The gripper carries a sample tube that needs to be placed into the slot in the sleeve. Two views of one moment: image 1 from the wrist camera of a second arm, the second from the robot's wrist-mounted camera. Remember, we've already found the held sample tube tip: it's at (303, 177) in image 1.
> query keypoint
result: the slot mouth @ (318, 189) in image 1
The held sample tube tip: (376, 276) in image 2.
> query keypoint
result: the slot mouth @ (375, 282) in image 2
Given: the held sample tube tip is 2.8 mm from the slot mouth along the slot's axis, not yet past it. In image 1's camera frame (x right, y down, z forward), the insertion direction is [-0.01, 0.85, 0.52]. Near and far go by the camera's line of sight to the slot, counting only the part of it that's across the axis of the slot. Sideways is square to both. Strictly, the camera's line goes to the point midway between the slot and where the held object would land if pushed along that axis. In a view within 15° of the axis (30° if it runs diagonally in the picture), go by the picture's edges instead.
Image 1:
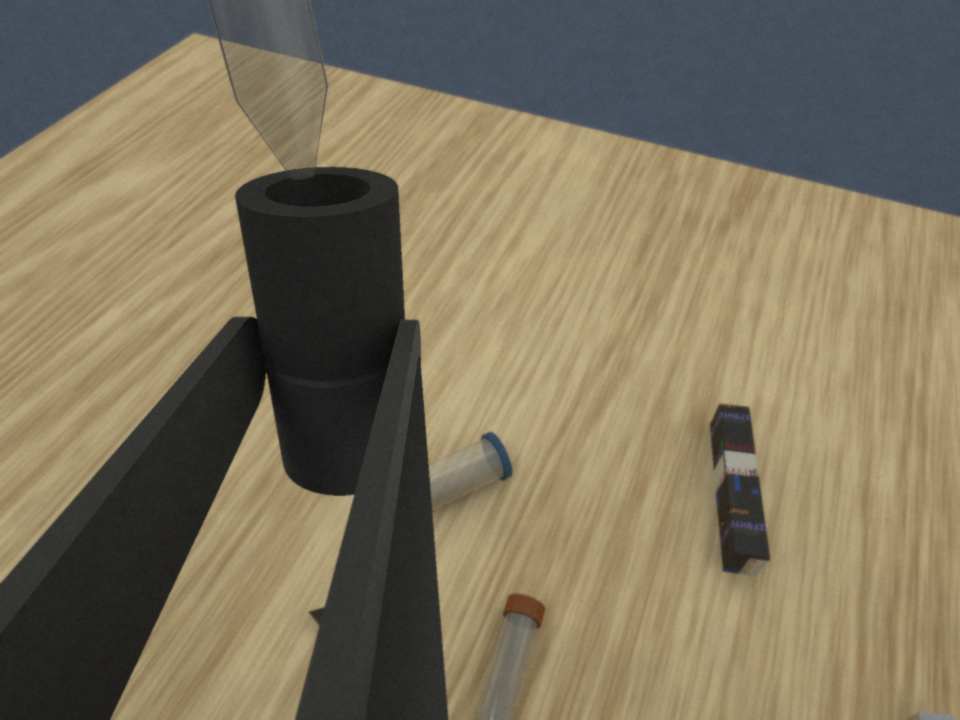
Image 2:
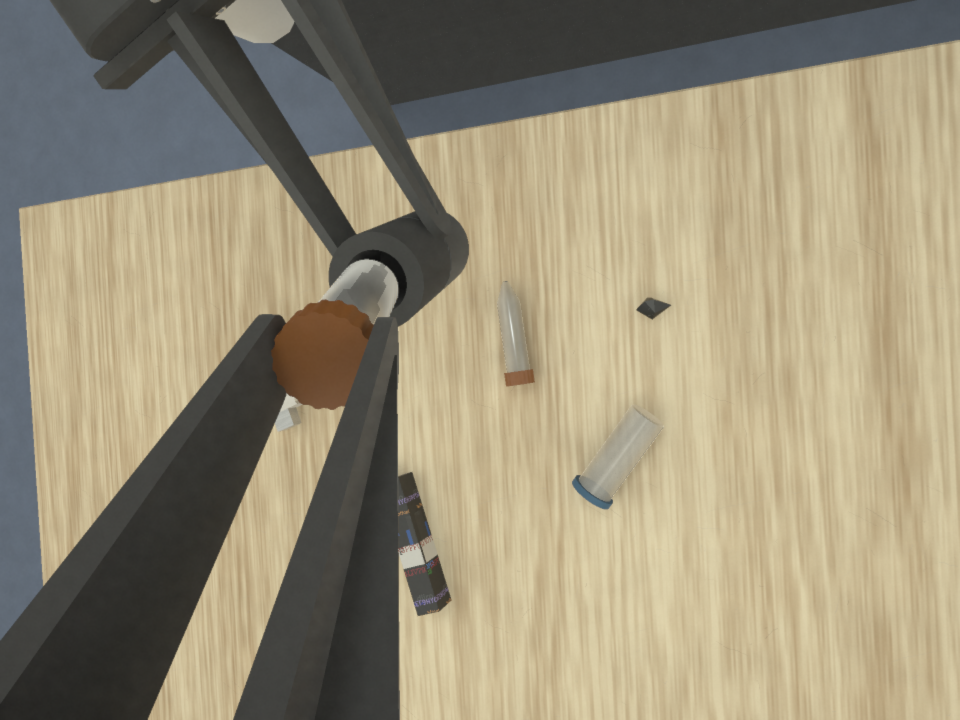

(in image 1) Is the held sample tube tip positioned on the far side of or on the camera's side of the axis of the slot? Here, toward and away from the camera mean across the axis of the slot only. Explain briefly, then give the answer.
Image 1: leading end at (303, 177), slot at (318, 189)
Image 2: leading end at (376, 276), slot at (375, 282)
Let g be the gap along the axis, d the offset away from image 1's camera, and s the offset to the right in image 1
s ≈ -2.7 mm
In image 1 it looks 2.5 mm out along the axis: 0.95 g + 0.3 d = 2.5
In image 2 it looks -1.4 mm across the axis (down is positive): 0.97 d + 0.23 s = -1.4
Solving: g = 2.9 mm, d = -0.8 mm
Answer: Camera's side
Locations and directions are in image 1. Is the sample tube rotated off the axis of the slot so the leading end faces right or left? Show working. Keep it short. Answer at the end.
Leading end at (303, 177)
20 mm back along its center line: (276, 70)
If it were straight, that would be at (289, 70)
The difference has a component of 13.4 px left
At about 5.52 px/mm, that's 13.4 / 5.52 = 2.4 mm
Its rear end leans asin(2.4 / 20) = 7° that way, so its leading end points right
Answer: Right
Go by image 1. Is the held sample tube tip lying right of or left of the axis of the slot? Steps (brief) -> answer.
Leading end at (303, 177), slot at (318, 189)
Gap along the axis ≈ 2.8 mm
Pushed straight in, it lands at (304, 191)
Its miss has a component of 13.6 px left
Scale that way ≈ 5.04 px/mm
Offset = 13.6 / 5.04 = 2.7 mm
Answer: Left
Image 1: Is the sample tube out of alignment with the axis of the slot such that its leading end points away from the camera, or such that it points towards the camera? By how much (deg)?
9° towards
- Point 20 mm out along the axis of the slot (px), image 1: (306, 85)
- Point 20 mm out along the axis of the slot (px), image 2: (352, 296)
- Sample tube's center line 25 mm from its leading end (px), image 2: (363, 296)
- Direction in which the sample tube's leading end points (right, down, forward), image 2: [0.00, -0.34, 0.94]
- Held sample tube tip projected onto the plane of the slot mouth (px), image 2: (379, 274)
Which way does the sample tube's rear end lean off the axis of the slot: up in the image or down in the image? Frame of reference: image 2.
Down
